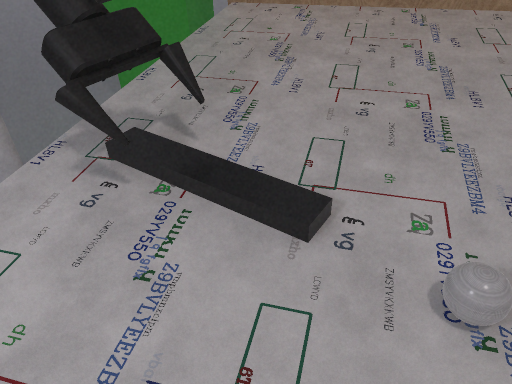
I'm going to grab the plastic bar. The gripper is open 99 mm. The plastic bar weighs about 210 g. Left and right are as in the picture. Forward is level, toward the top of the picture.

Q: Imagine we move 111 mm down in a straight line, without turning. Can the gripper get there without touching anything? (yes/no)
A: no
